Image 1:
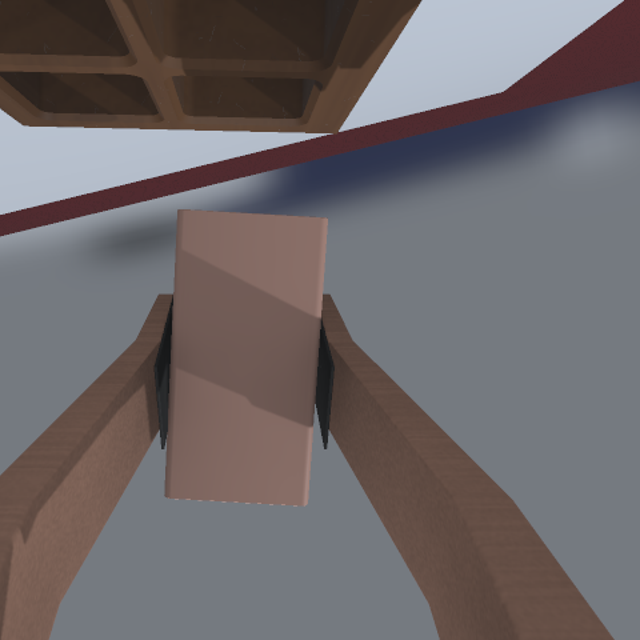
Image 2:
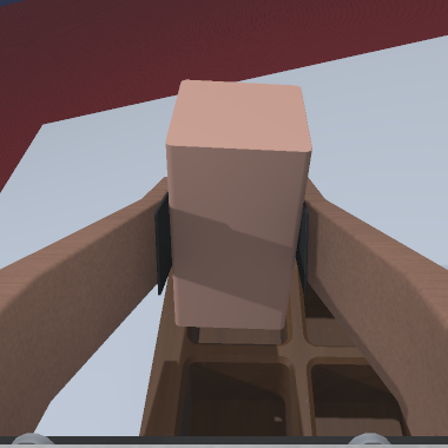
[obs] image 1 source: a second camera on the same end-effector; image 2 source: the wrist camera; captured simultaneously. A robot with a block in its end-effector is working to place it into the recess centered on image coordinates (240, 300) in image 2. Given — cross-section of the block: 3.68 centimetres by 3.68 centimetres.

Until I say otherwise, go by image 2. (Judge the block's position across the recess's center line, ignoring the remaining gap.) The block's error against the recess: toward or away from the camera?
Toward

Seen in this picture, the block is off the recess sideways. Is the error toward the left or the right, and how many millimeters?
Toward the left, 3.7 mm

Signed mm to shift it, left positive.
-3.7 mm

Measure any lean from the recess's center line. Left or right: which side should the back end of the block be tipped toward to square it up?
Left

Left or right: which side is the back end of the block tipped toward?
Right

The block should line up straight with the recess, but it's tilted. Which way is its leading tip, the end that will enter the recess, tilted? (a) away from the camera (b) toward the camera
b

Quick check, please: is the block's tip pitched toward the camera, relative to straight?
Yes

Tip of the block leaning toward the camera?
Yes
